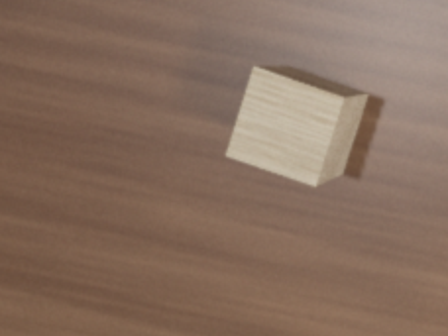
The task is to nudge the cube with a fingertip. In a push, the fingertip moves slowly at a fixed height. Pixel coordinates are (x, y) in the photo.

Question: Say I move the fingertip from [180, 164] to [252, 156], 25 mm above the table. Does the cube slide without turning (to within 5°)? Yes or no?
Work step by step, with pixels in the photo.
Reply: In the photo, it goes mostly right.
The center of mass is at [300, 123]. Projected to the push's height, it's at [291, 125].
The push's line passes below the center of mass.
Pushing right, below the center of mass, turns it counterclockwise.
Answer: No
